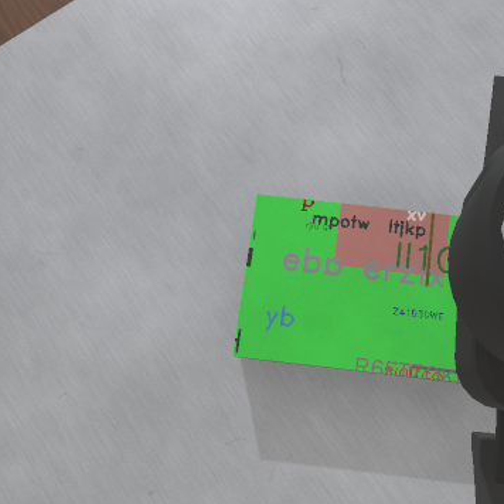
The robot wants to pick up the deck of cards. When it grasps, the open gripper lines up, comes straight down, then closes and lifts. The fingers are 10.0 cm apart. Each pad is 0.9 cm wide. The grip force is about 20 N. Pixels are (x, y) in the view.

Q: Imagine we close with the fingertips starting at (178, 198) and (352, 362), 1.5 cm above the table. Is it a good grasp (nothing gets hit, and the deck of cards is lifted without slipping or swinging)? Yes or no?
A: No
